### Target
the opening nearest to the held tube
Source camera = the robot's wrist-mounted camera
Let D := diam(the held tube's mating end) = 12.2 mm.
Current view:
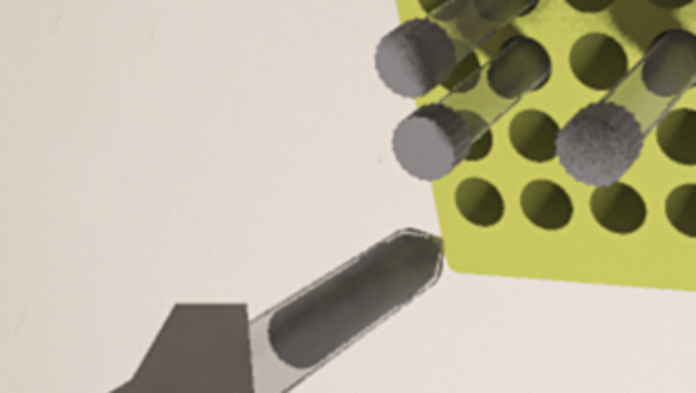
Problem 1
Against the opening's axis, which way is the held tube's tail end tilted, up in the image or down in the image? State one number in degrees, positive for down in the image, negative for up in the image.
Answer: -12
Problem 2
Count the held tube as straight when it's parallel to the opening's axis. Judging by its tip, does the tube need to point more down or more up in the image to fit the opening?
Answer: up
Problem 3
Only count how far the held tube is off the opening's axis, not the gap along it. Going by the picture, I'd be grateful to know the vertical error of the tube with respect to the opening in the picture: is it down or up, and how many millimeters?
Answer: Down, 6.1 mm
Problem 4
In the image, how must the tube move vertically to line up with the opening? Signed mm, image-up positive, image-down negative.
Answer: +6.1 mm
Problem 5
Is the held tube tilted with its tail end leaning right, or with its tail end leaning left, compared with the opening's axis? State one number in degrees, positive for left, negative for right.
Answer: -2
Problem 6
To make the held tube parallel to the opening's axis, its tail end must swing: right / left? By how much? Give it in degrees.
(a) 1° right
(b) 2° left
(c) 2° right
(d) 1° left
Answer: b
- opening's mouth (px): [598, 61]
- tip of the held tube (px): [437, 243]
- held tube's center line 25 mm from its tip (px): [378, 282]
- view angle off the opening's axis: 29°
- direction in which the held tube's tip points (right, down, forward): [0.50, -0.26, 0.83]
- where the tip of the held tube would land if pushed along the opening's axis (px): [598, 86]
